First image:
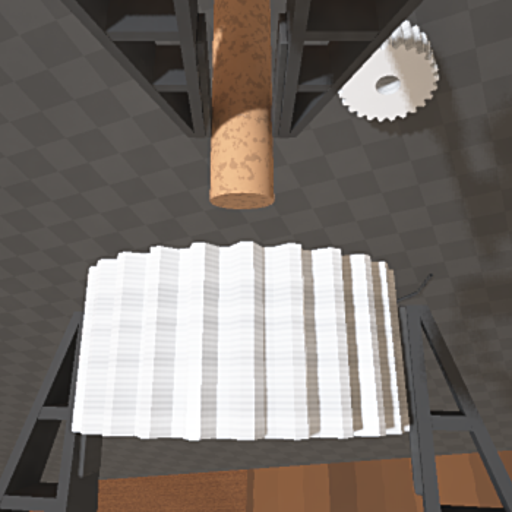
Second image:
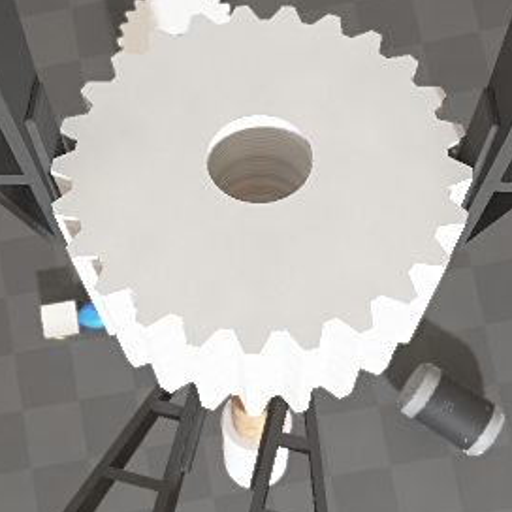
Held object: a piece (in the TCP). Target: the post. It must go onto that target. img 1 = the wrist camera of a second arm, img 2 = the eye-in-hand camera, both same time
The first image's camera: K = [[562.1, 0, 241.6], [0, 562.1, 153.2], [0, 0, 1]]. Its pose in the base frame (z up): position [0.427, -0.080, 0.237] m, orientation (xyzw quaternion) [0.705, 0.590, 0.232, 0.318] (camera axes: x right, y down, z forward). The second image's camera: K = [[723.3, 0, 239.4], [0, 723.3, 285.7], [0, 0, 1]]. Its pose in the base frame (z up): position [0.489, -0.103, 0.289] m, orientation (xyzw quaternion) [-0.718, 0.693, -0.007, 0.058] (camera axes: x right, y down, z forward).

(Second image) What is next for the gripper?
Swing the piece's back end 3 degrees further from the camera, pivoting on its leading end. Then slide it straight on.
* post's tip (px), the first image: [242, 201]
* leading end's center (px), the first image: [241, 278]
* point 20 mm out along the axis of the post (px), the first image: [242, 325]
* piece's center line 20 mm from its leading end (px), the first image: [241, 416]
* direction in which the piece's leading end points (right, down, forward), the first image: [0.00, -0.92, 0.39]
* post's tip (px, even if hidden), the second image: [258, 293]
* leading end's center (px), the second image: [260, 249]
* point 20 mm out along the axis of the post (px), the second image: [259, 219]
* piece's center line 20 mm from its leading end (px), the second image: [259, 166]
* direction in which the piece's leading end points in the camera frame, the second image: [0.03, 0.44, 0.90]
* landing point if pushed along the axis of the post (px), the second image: [259, 293]
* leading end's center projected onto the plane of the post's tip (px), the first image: [241, 201]

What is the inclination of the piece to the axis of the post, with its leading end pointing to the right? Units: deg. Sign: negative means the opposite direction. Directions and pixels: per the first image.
0

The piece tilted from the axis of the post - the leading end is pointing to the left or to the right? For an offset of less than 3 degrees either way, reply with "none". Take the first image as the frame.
none

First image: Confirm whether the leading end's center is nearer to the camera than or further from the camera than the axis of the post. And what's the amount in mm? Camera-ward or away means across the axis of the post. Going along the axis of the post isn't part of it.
nearer, 0.1 mm
